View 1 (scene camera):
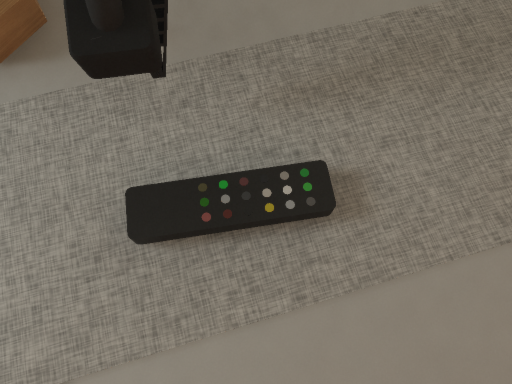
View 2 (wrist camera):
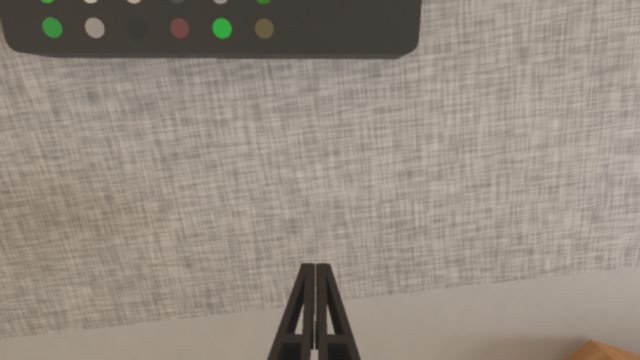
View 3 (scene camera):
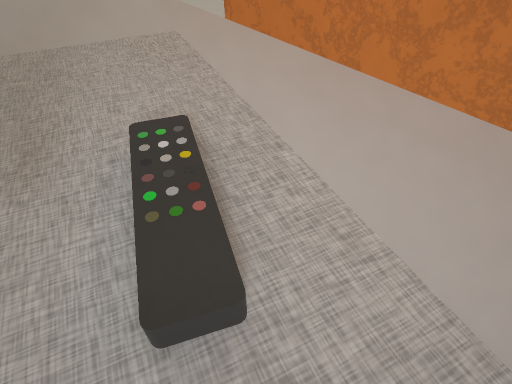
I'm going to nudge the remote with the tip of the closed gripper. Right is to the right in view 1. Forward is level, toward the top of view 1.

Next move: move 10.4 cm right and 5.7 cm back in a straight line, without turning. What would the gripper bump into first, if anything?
Nothing
